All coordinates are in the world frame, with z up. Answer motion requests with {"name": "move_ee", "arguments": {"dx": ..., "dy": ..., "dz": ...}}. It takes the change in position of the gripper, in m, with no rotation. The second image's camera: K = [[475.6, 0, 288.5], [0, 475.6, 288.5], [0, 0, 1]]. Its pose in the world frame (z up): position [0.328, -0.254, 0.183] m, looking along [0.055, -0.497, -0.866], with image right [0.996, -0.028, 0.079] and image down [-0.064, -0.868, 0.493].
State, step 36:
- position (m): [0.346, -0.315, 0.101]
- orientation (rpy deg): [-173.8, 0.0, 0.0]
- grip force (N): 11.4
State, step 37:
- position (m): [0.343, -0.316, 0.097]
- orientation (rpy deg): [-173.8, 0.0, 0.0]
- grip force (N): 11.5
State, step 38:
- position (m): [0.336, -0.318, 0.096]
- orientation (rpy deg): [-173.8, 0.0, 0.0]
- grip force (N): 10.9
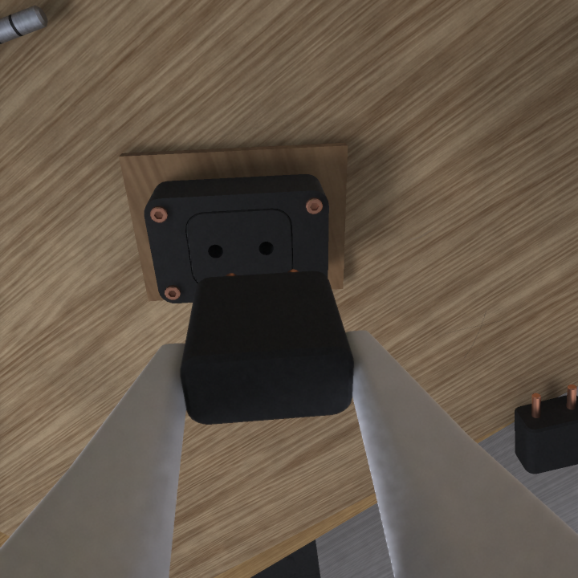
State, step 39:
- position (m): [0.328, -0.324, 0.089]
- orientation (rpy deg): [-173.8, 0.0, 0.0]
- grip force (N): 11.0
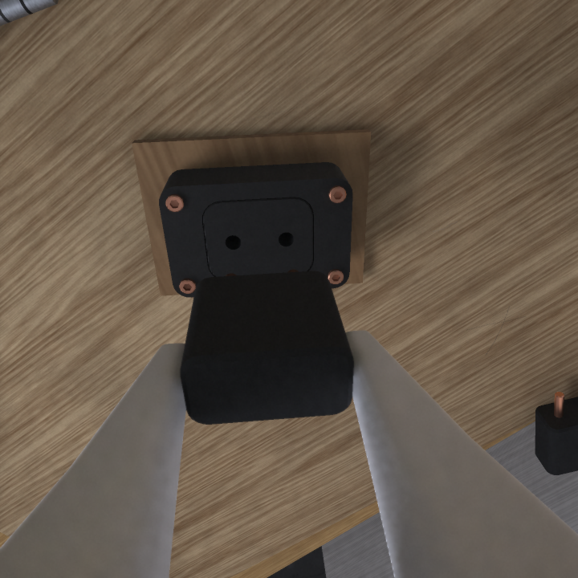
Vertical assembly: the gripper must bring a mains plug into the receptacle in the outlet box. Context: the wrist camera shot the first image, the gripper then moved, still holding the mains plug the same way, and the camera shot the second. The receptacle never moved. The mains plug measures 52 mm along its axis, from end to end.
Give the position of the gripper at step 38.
[0.336, -0.318, 0.096]
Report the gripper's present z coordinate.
0.089 m
